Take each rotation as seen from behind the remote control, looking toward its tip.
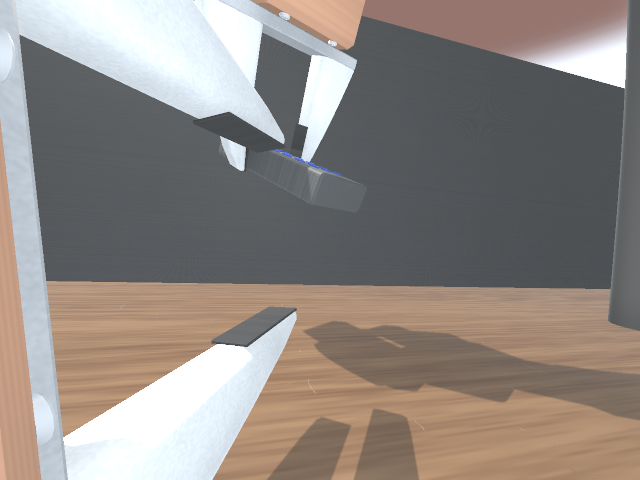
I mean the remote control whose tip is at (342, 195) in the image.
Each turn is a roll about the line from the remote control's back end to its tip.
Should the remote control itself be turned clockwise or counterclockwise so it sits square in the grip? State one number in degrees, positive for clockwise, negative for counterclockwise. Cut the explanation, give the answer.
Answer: 9
